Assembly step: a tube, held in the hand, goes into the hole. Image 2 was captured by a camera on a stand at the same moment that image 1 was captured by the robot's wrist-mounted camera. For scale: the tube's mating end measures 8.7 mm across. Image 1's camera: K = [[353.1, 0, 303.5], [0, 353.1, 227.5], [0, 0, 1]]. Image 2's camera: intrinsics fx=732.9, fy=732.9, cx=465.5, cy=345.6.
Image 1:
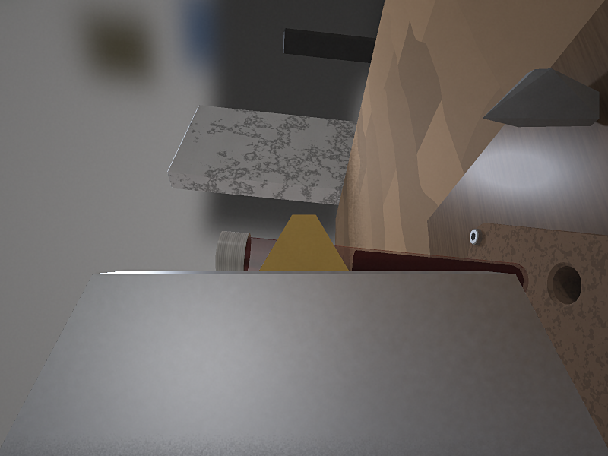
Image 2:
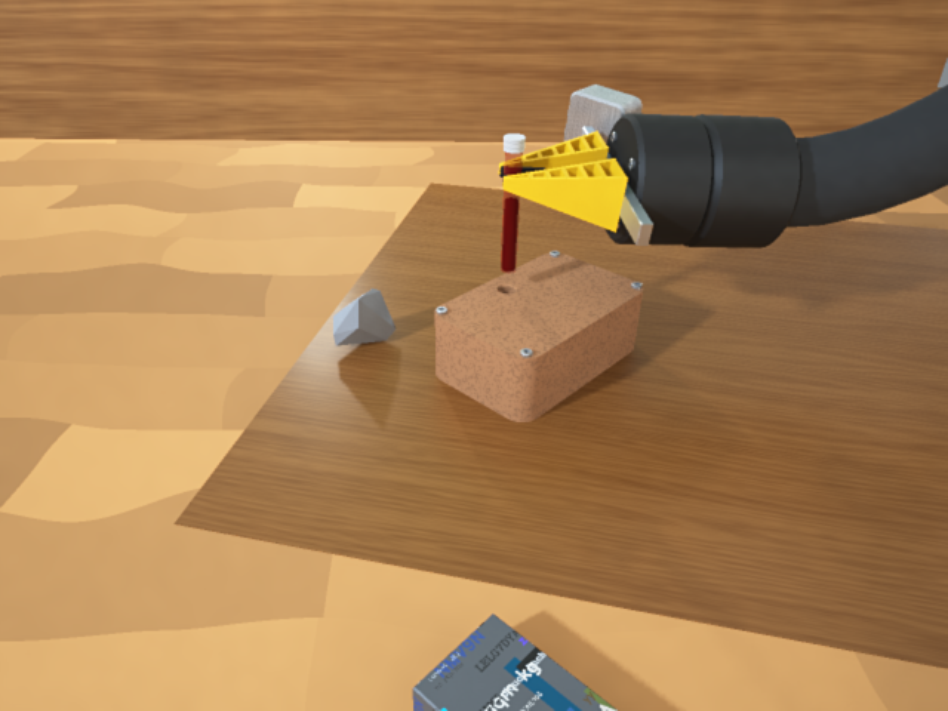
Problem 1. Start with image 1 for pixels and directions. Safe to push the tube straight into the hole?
Yes. It's lined up and straight, so slide it straight in.
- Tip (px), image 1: (517, 281)
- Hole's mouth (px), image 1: (563, 284)
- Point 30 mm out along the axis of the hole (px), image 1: (442, 272)
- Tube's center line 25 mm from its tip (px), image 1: (416, 271)
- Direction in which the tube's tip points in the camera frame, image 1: [0.99, 0.10, 0.02]
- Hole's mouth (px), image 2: (506, 288)
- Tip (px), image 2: (508, 270)
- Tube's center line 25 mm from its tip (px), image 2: (510, 227)
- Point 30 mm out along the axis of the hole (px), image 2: (509, 238)
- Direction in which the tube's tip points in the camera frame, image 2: [-0.01, 0.84, 0.54]
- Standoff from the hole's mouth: 11.4 mm
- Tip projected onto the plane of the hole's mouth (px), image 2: (507, 288)
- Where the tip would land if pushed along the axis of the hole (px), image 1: (563, 285)
